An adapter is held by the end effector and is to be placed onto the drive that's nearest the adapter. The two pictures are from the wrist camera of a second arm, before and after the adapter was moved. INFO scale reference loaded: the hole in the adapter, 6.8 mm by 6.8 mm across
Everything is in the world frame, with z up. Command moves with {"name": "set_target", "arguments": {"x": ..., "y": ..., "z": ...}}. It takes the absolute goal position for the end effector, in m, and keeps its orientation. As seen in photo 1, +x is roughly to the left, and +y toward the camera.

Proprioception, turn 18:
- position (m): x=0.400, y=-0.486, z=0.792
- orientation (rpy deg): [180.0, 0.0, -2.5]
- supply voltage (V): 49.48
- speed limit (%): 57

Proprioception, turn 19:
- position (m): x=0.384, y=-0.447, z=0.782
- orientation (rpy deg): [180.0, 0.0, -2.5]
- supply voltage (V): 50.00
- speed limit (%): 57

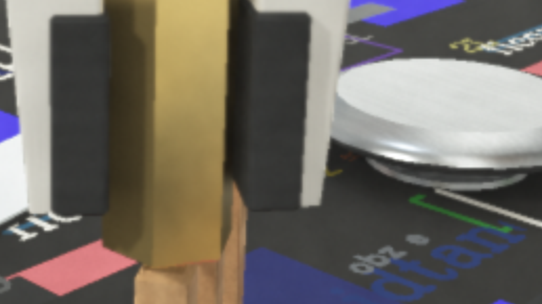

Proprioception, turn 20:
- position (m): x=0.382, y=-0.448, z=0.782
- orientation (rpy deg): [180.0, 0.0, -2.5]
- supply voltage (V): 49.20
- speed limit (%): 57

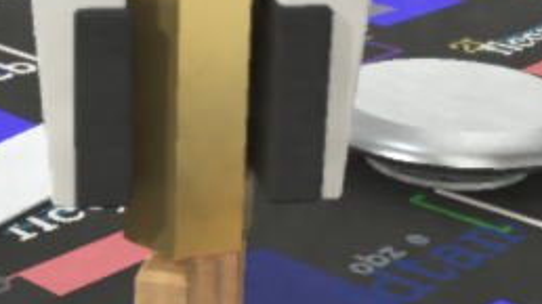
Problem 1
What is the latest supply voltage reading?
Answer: 49.20 V

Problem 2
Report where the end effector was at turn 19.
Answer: x=0.384, y=-0.447, z=0.782

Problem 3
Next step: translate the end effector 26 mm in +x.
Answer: {"name": "set_target", "arguments": {"x": 0.408, "y": -0.448, "z": 0.782}}
